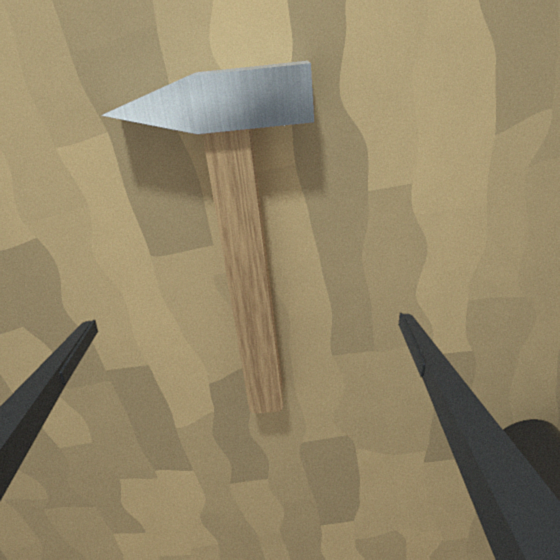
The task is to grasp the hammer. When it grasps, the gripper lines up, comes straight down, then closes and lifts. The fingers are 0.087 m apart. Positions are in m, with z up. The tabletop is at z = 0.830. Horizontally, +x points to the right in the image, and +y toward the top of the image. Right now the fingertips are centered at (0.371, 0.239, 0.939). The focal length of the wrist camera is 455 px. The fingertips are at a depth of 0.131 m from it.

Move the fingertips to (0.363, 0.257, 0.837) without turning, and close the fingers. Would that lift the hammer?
Yes.

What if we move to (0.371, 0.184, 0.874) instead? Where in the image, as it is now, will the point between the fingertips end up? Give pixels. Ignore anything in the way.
(259, 343)

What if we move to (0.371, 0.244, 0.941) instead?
(246, 309)

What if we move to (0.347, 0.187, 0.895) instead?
(200, 366)
